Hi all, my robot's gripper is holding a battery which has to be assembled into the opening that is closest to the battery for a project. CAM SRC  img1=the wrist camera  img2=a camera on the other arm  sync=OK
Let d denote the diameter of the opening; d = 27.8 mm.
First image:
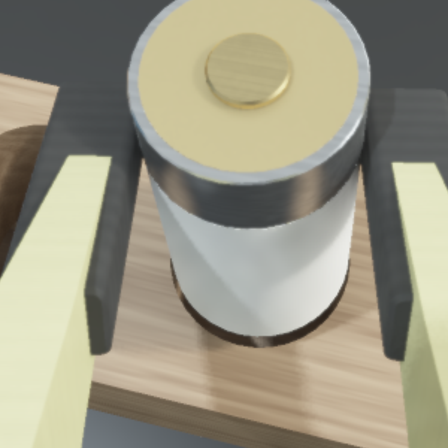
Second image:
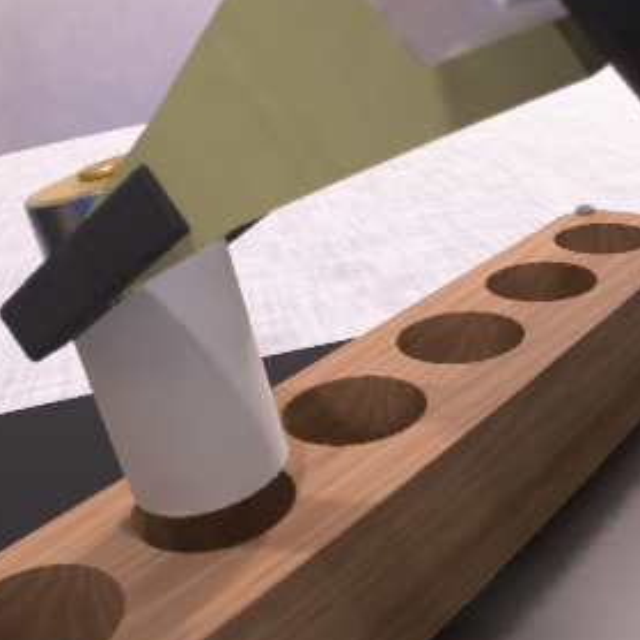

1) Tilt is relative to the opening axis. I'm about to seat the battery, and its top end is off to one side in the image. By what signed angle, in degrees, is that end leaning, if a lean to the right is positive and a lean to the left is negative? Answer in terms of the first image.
-3°

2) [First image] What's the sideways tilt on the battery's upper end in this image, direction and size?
Left, 3°

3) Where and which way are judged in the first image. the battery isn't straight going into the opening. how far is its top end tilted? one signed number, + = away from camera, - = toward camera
+5°

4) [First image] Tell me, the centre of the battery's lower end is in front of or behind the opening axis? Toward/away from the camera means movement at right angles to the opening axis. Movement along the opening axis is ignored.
in front

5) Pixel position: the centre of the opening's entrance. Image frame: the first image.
(260, 257)

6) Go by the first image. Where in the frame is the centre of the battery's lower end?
(260, 252)

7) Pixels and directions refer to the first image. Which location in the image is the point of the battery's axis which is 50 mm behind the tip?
(248, 73)

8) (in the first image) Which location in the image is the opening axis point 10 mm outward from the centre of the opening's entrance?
(261, 238)

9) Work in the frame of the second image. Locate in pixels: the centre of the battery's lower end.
(210, 471)

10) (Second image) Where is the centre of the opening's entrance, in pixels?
(212, 502)

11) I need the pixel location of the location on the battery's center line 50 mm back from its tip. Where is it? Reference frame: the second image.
(109, 171)

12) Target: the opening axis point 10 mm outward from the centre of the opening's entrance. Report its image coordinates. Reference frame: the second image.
(200, 450)

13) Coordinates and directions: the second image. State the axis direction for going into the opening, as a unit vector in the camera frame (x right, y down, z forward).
[0.16, 0.88, 0.44]

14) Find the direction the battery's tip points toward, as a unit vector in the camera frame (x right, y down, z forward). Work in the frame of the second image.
[0.26, 0.87, 0.42]

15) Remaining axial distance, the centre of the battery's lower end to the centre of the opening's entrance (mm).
6.2 mm

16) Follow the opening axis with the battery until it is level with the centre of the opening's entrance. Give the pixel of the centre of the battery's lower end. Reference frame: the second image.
(217, 503)

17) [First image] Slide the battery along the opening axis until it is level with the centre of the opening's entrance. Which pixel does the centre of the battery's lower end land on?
(260, 264)

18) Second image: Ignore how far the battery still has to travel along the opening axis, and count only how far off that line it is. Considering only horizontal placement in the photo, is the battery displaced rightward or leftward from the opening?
It's displaced rightward.

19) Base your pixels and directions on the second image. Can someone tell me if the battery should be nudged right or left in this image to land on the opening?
It should be nudged left.
